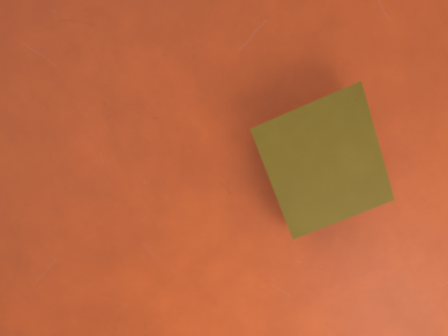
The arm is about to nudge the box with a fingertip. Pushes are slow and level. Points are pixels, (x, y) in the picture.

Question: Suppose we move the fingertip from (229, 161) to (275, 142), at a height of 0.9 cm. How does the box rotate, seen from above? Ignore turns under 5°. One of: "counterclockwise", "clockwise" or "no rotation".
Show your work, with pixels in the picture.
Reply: In the picture, it goes mostly right.
The center of mass is at (320, 165).
The push's line passes above the center of mass.
Pushing right, above the center of mass, turns it clockwise.
Answer: clockwise
